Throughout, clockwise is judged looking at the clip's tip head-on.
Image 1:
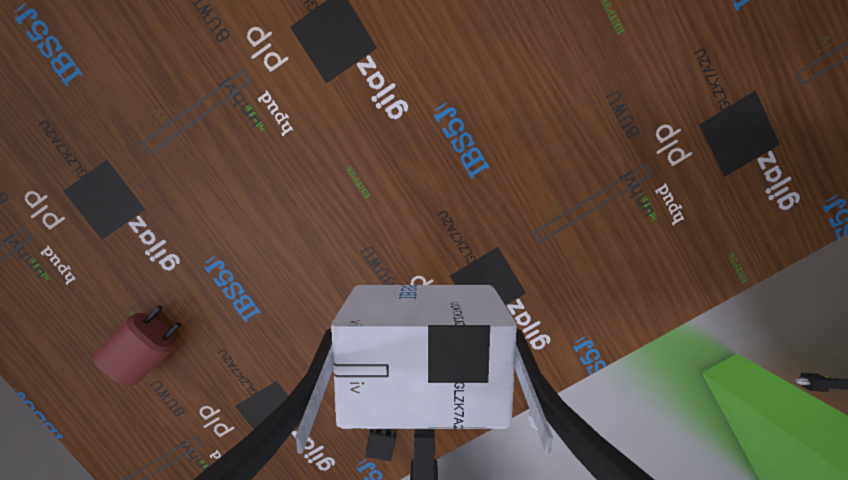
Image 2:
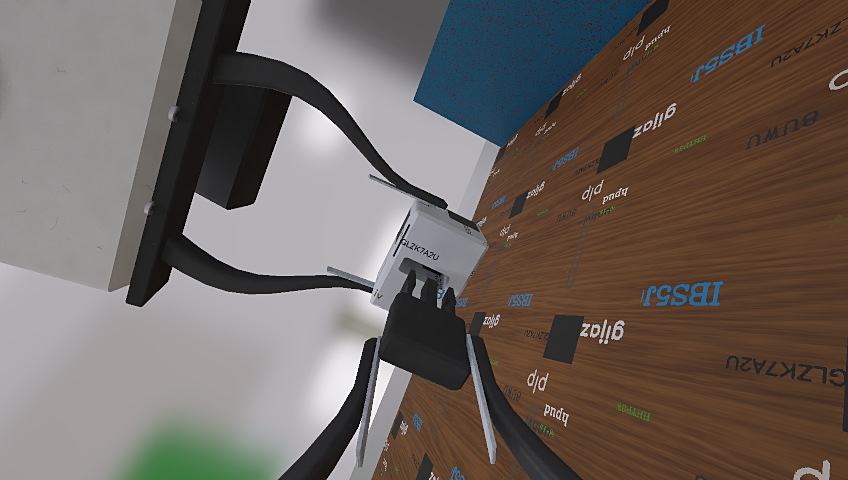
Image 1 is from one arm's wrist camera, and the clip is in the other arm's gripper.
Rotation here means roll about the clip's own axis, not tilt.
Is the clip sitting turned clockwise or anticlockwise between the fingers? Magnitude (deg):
anticlockwise, 27°
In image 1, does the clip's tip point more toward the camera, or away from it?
toward
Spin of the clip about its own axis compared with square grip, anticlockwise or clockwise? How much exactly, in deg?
anticlockwise, 27°
